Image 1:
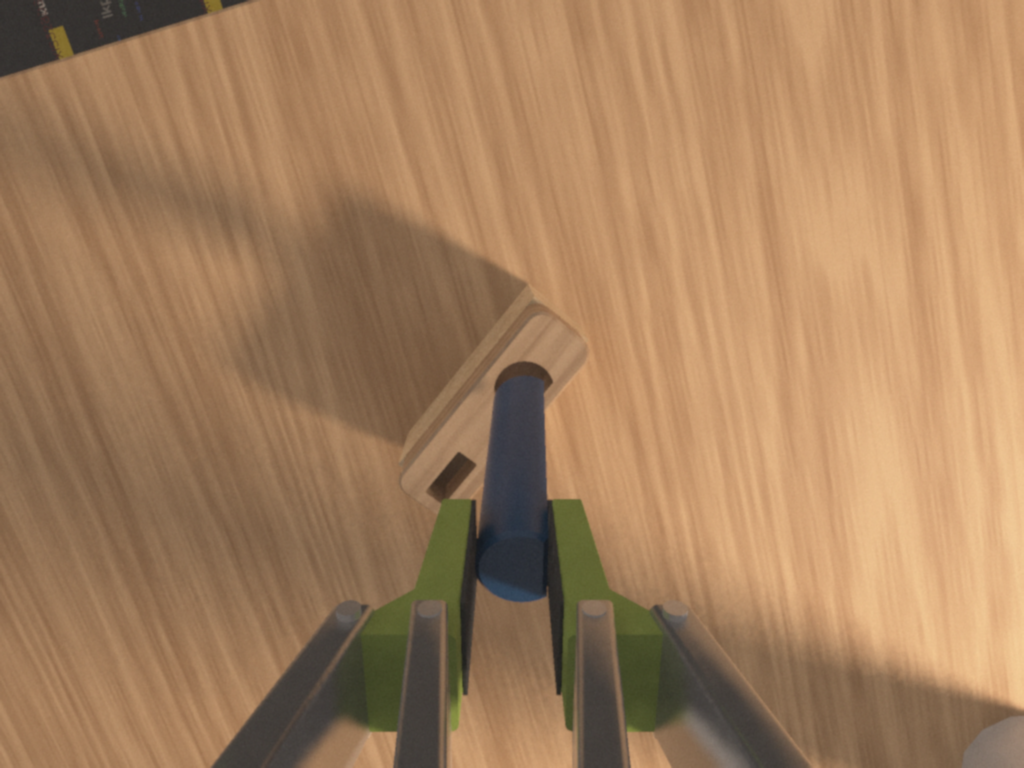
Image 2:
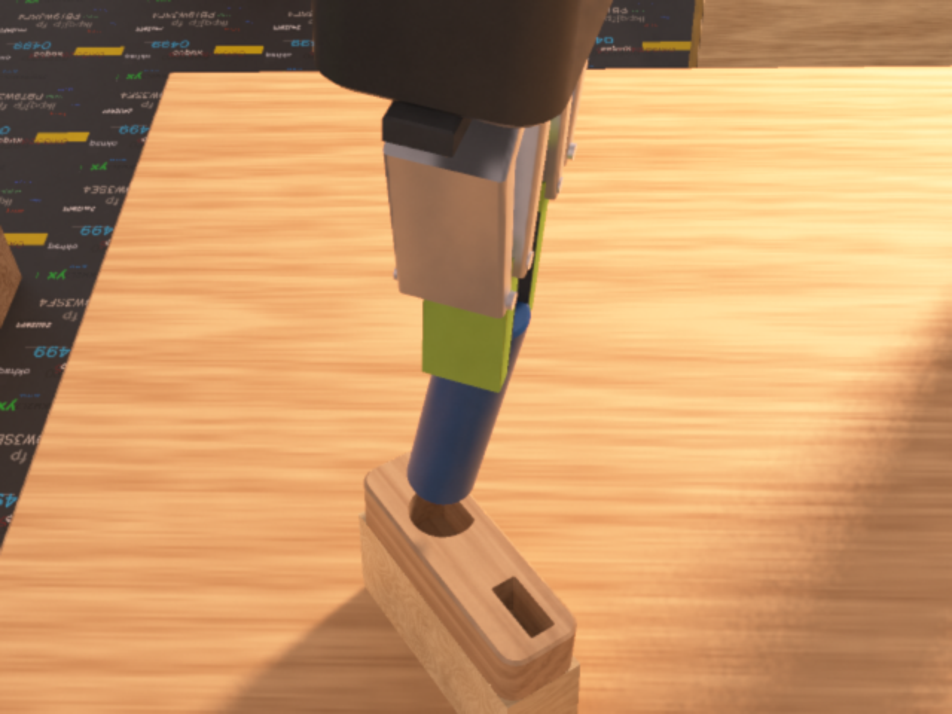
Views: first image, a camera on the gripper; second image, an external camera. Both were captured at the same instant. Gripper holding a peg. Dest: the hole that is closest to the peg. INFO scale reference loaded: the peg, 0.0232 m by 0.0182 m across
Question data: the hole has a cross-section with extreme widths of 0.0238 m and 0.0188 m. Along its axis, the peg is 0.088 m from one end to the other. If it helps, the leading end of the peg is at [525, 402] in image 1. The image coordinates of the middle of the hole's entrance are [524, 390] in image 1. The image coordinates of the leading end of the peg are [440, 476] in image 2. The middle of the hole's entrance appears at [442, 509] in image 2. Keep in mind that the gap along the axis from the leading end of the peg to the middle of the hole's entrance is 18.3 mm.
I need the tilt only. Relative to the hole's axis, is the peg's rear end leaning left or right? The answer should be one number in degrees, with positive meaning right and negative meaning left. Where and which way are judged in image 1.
-6
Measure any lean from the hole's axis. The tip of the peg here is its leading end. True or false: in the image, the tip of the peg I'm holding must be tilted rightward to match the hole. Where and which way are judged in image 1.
False
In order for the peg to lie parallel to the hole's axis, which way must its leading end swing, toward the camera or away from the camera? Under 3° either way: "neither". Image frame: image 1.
Away
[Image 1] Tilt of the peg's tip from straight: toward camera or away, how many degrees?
Toward, 10°
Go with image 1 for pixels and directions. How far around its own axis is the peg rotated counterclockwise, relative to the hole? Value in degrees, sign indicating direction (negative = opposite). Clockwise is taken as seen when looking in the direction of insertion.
+39
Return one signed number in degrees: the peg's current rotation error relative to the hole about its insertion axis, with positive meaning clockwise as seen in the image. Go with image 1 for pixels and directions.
-39
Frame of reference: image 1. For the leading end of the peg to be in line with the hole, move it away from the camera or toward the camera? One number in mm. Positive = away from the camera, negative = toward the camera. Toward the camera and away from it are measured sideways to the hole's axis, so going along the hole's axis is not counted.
+0.8
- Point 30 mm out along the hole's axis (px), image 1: [529, 414]
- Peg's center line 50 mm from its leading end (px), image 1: [523, 481]
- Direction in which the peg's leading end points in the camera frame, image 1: [0.03, -0.44, 0.90]
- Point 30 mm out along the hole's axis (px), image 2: [443, 452]
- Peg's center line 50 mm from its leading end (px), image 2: [467, 387]
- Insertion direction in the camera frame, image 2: [-0.02, 0.71, 0.70]
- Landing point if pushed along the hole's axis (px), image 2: [440, 510]
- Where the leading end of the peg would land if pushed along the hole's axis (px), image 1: [522, 389]
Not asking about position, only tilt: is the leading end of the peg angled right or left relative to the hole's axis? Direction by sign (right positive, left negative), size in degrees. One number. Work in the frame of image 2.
-9
